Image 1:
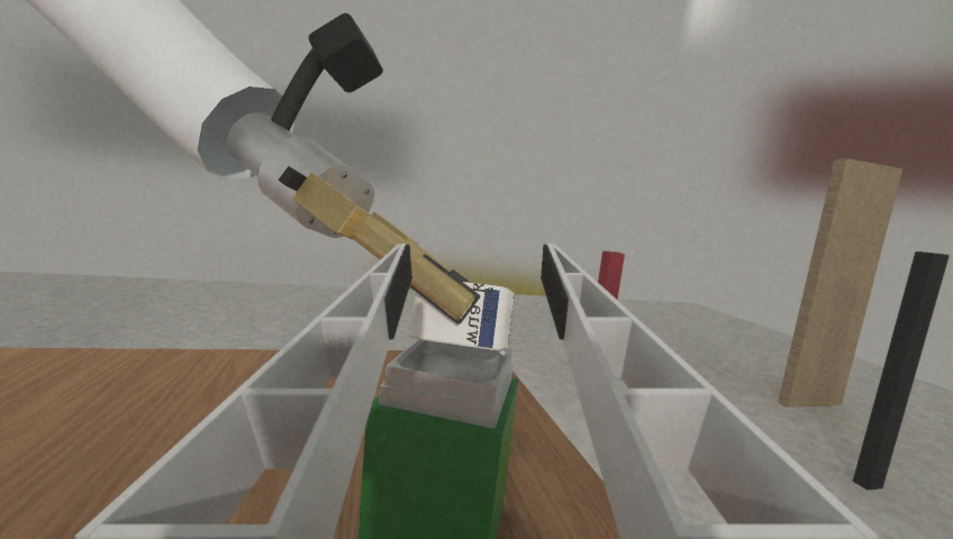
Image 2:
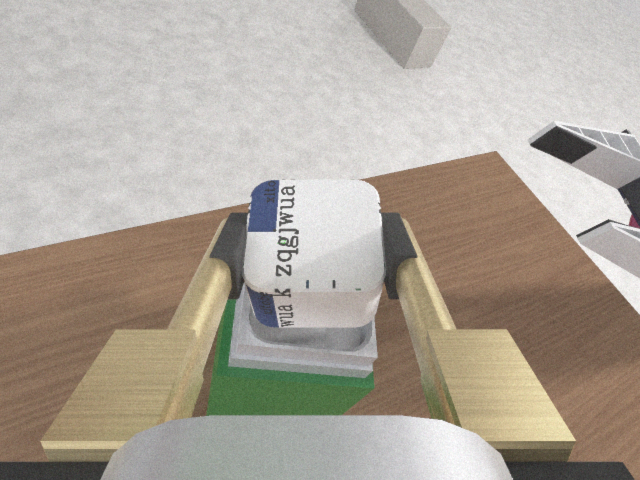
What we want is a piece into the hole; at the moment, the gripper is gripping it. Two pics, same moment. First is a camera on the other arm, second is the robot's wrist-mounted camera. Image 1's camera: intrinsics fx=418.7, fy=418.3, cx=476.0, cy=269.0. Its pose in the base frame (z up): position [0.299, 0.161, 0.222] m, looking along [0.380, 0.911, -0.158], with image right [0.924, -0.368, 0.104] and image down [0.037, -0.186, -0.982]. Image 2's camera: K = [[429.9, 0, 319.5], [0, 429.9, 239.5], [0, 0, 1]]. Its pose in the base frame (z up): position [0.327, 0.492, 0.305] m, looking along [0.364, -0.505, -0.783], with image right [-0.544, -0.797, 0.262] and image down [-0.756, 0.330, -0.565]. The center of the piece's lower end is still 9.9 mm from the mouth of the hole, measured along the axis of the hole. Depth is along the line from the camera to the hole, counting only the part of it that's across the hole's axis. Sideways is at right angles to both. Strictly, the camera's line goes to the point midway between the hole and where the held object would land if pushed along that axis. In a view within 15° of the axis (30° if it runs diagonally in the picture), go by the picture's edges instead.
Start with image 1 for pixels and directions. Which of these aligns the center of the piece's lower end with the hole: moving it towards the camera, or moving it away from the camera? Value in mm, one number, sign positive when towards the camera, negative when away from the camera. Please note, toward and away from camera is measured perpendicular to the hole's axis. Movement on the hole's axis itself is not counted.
-0.1
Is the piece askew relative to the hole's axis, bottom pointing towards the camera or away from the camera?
Towards
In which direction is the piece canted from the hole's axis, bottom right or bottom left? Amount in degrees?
Left, 2°
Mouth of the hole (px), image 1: (455, 356)
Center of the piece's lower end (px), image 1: (461, 342)
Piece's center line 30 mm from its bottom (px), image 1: (467, 294)
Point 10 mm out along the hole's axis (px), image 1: (456, 341)
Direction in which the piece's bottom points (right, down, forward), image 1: [-0.13, 0.99, -0.11]
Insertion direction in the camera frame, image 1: [-0.10, 0.98, 0.16]
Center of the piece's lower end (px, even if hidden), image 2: (315, 272)
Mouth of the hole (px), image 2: (311, 288)
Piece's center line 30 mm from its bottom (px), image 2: (314, 237)
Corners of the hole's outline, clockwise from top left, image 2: (257, 232), (362, 248), (370, 349), (247, 337)
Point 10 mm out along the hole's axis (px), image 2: (316, 278)
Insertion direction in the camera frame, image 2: [-0.26, 0.56, 0.78]
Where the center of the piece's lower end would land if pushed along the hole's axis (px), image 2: (310, 282)
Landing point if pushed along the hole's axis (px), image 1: (459, 357)
